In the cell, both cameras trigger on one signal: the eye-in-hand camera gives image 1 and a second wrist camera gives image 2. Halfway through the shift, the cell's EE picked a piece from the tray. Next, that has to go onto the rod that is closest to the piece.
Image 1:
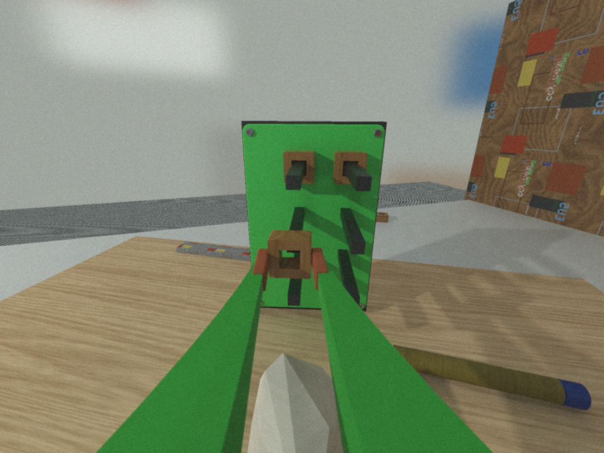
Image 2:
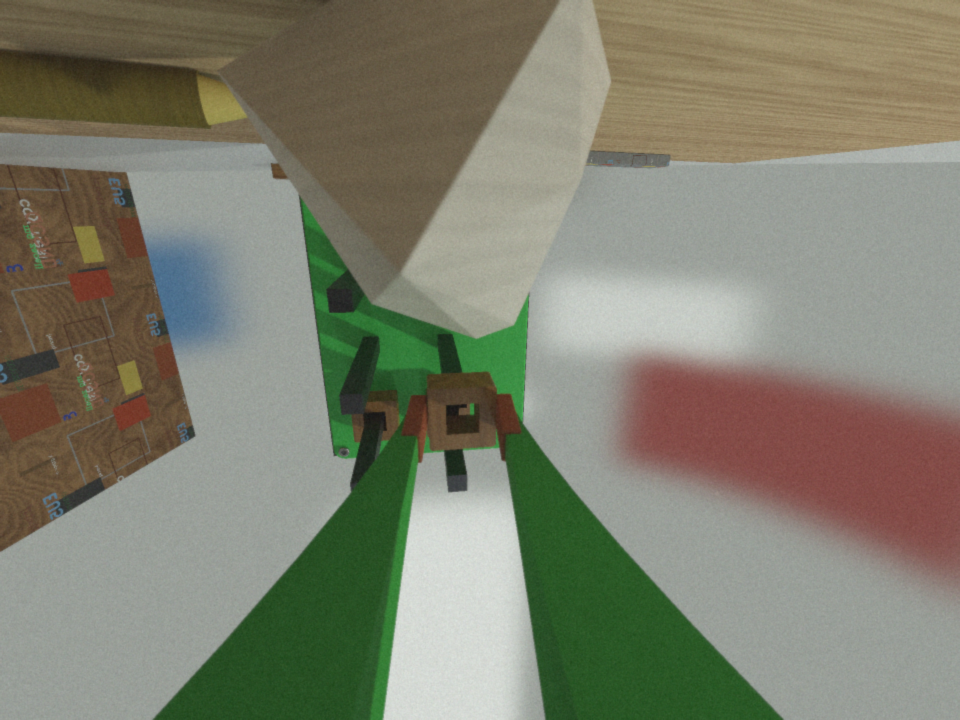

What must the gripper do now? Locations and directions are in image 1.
It's lined up and straight, so slide it straight on.
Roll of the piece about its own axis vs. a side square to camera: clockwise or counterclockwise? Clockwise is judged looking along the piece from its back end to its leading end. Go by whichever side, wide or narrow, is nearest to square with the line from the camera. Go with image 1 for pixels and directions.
Counterclockwise
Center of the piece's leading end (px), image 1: (291,248)
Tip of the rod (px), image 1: (293,246)
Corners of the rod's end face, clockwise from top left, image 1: (286,240), (300,240), (300,252), (286,252)
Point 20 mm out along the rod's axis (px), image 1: (290,263)
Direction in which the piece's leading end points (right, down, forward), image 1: [0.05, -0.35, 0.93]
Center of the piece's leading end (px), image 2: (458,401)
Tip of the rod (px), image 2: (456,398)
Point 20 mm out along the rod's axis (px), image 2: (461,427)
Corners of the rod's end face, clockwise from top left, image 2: (445,389), (466,388), (467,407), (445,409)
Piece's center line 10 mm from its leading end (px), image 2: (461,414)
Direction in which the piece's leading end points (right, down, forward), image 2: [-0.14, -0.34, 0.93]
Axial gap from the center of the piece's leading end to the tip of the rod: 2 mm
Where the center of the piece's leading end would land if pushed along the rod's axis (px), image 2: (458,398)
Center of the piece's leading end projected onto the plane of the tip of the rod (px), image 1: (292,246)
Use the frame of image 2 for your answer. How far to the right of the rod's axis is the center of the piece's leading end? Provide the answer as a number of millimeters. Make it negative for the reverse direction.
1
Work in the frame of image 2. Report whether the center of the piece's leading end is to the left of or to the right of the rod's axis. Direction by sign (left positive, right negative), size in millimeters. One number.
-1
